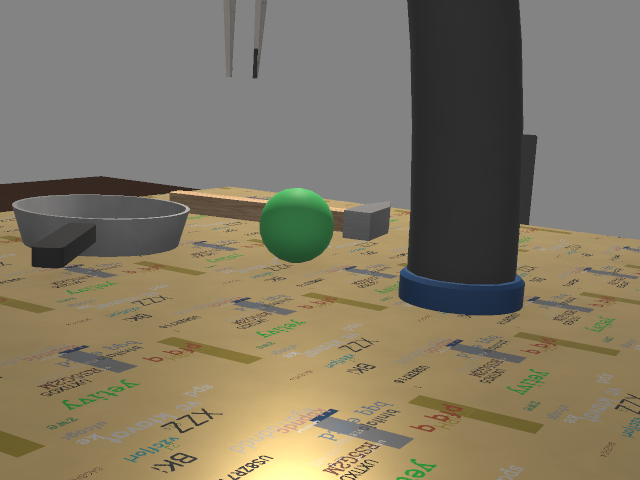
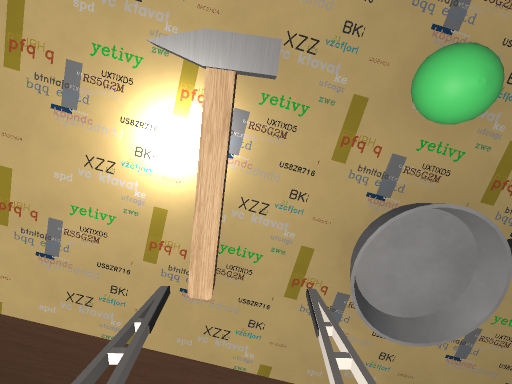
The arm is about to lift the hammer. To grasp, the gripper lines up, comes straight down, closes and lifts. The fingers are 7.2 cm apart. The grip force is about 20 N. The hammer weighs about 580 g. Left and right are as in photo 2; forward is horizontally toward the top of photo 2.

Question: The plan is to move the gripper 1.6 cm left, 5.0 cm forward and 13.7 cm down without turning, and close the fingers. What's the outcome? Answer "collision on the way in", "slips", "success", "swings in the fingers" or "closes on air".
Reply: swings in the fingers

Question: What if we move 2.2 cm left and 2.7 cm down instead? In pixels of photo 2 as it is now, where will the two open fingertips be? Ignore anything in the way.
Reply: (147, 264) and (264, 267)

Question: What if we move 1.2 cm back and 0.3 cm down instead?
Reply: (173, 306) and (304, 308)

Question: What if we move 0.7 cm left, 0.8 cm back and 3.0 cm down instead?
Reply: (174, 274) and (288, 276)

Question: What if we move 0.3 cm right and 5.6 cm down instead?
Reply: (197, 244) and (298, 246)
